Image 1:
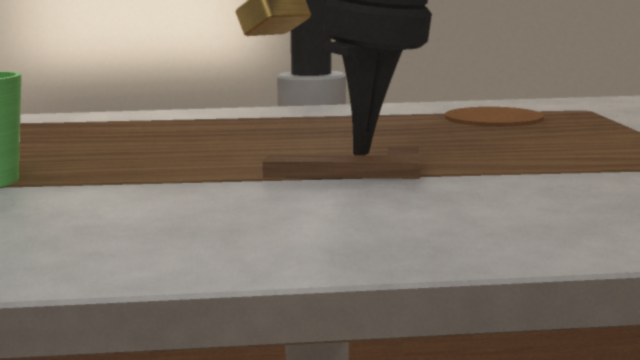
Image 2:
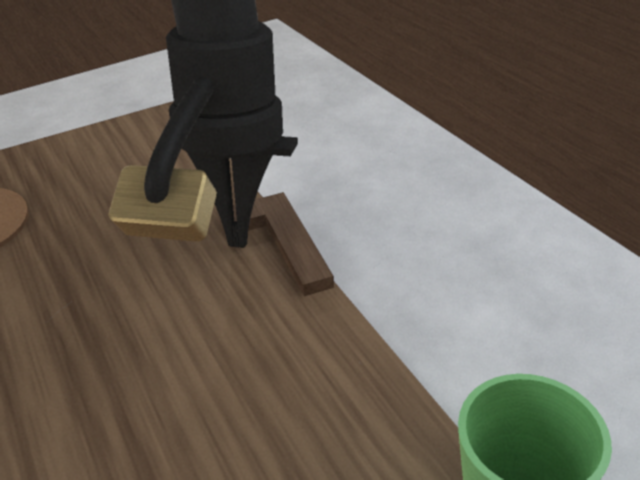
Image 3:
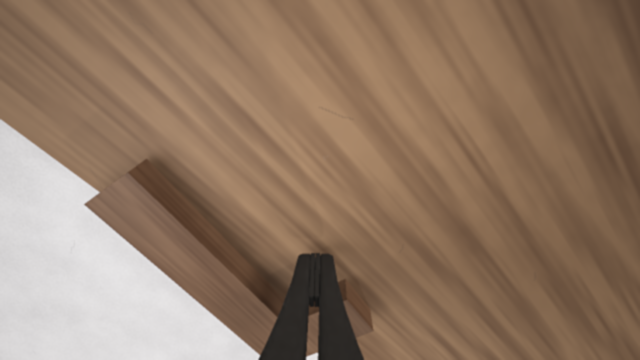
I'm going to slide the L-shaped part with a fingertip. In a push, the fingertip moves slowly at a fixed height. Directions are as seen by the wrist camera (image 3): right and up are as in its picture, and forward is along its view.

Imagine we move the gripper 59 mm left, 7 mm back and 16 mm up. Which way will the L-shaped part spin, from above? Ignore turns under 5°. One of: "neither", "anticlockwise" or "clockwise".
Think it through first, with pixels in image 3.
The push goes from (315, 257) to (159, 221).
In image 3, it goes mostly left.
The center of mass is at (245, 287).
The push's line passes above the center of mass.
Pushing left, above the center of mass, turns it counterclockwise.
Answer: anticlockwise

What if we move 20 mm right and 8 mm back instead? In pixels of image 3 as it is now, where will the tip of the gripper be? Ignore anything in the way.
(368, 263)

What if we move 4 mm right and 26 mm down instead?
(324, 323)

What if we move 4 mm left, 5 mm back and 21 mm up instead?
(305, 207)

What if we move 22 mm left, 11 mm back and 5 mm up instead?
(255, 250)
